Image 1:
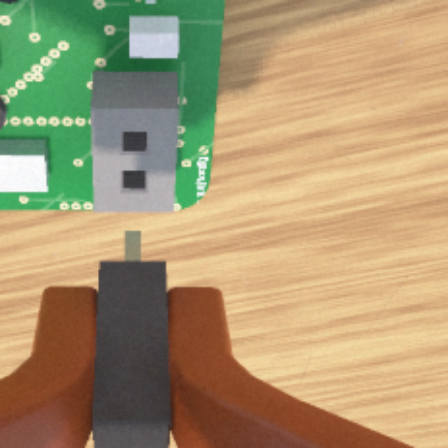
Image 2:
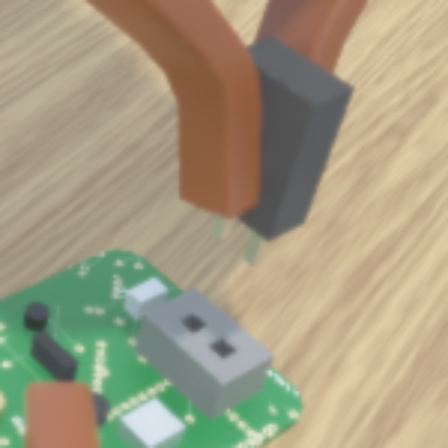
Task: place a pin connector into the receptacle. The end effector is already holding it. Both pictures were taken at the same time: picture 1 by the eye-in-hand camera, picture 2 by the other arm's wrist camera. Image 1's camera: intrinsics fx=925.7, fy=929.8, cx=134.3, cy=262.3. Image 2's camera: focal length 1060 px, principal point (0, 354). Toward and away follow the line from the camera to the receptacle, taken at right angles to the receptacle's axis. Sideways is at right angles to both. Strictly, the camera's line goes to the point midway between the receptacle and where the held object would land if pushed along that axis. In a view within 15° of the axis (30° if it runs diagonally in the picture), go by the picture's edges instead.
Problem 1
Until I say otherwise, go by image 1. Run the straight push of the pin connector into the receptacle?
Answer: Yes. It's lined up and straight, so push it straight in.
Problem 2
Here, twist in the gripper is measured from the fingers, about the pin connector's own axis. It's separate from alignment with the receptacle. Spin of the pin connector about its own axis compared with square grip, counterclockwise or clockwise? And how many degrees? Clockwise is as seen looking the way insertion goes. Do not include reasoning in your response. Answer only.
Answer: 0°
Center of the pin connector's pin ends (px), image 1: (132, 256)
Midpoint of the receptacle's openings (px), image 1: (134, 163)
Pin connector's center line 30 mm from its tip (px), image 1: (131, 424)
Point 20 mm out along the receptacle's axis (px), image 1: (133, 248)
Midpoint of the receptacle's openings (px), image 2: (208, 334)
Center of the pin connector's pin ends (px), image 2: (235, 247)
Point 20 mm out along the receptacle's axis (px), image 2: (234, 255)
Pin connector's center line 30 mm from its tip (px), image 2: (282, 100)
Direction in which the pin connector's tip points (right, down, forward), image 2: [-0.08, 0.69, 0.72]
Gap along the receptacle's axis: 21.8 mm
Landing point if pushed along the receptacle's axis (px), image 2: (207, 334)
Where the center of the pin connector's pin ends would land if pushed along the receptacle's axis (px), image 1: (133, 163)
